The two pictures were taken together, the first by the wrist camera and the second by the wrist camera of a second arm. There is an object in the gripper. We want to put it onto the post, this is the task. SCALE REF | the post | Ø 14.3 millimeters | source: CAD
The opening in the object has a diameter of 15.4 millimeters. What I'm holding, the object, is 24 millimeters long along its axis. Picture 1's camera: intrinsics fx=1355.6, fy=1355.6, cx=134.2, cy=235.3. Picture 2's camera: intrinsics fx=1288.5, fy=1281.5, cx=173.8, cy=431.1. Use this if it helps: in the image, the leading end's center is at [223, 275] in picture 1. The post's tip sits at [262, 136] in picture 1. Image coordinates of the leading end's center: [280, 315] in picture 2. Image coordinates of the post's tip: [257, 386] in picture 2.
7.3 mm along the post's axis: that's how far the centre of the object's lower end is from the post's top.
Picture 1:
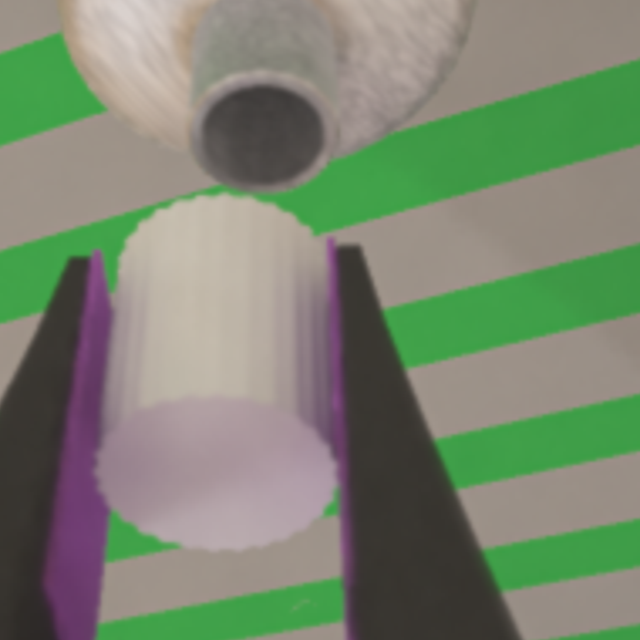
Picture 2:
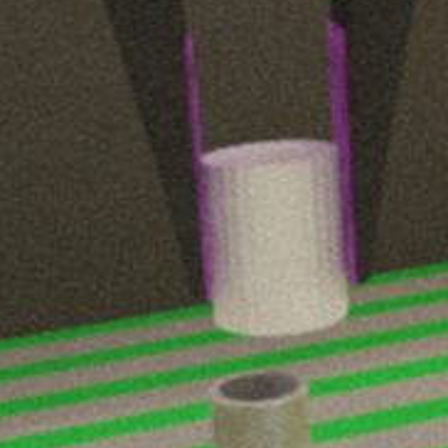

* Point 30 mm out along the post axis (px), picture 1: [260, 368]
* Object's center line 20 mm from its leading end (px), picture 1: [216, 436]
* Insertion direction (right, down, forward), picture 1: [0.08, -0.65, 0.76]
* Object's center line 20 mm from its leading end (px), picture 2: [271, 183]
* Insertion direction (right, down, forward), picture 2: [0.10, 0.92, 0.37]
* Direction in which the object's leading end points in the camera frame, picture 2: [0.10, 0.92, 0.37]
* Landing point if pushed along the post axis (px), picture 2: [283, 360]
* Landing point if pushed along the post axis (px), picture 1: [225, 226]
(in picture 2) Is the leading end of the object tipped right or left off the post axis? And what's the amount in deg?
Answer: 0°
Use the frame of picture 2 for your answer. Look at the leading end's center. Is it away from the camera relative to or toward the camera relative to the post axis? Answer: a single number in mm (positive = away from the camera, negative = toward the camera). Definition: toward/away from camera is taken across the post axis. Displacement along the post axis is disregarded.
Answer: 10.8
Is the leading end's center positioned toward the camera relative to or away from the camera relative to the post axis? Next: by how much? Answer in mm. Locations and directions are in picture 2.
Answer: Away, 10.8 mm
